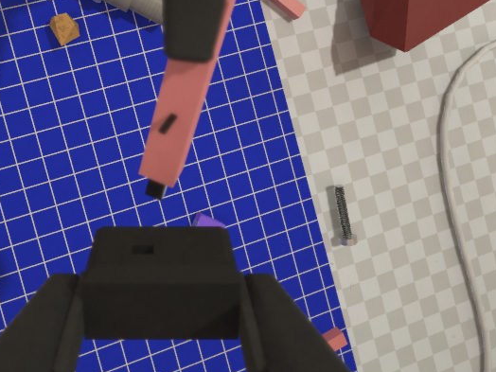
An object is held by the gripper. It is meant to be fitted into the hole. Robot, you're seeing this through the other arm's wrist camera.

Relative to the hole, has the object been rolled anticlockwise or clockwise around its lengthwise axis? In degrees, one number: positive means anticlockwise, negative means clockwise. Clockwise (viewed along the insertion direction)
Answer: -17.3
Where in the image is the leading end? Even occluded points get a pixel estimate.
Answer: (154, 194)
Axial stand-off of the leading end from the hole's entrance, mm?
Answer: 7.4 mm
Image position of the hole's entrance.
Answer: (142, 249)
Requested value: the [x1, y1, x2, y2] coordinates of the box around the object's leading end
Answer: [144, 187, 164, 201]
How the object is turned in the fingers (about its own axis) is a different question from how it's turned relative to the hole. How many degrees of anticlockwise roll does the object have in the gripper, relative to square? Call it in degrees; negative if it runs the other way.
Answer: -6.4
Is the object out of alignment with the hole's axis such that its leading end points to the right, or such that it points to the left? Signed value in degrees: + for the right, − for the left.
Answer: -12.8
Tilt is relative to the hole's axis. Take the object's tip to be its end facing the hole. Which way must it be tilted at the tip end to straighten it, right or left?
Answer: right
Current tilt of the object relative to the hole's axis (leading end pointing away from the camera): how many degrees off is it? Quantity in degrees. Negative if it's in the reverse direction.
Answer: 12.9
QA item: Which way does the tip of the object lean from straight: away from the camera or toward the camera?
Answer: The tip leans 12.9° away from the camera.
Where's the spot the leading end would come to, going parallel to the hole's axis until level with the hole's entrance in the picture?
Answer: (154, 223)
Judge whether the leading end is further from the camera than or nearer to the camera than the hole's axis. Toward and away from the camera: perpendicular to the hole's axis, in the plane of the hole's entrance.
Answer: further
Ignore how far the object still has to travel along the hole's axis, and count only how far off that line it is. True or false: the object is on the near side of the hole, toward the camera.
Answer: False
